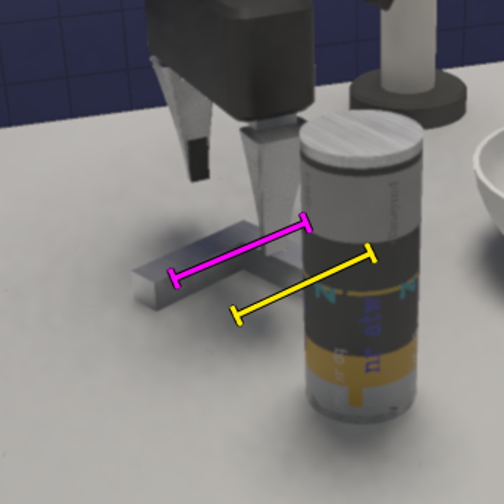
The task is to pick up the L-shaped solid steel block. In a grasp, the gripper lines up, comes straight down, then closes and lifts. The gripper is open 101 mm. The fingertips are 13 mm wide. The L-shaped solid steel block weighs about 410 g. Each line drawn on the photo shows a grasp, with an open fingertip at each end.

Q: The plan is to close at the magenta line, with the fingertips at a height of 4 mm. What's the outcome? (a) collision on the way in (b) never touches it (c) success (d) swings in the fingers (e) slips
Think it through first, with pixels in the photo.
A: Open fingertips: [174, 278] and [306, 222]
Way in: a finger hits the L-shaped solid steel block at [176, 261].
Answer: a
